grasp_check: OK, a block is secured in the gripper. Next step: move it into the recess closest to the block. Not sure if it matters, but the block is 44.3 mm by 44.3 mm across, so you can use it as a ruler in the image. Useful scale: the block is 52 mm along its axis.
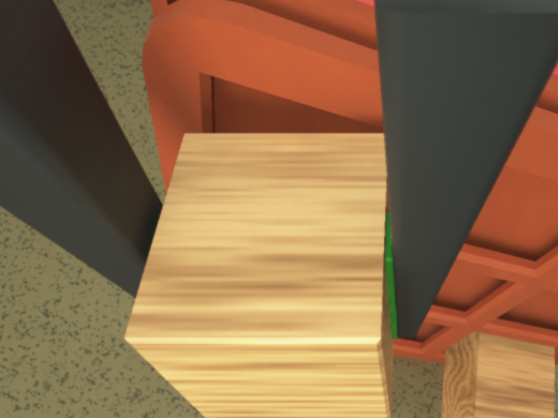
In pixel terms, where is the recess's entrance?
(307, 174)
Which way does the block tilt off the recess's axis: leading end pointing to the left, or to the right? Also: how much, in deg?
1° left
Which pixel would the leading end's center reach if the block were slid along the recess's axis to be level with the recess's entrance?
(312, 161)
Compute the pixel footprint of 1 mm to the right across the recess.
3.8
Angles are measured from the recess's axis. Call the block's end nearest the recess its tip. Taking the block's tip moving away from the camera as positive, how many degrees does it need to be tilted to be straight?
-12°
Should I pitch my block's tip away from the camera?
No.
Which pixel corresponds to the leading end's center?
(305, 202)
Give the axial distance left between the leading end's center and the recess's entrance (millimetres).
12.2
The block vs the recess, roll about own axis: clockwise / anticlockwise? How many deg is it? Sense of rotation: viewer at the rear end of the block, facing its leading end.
20° anticlockwise
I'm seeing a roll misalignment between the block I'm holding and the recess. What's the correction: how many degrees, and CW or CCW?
20° CW
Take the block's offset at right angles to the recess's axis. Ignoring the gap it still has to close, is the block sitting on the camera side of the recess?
Yes
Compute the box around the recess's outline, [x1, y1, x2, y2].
[209, 81, 425, 235]
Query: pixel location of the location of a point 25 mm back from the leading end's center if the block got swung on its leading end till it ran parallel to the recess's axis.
(290, 292)
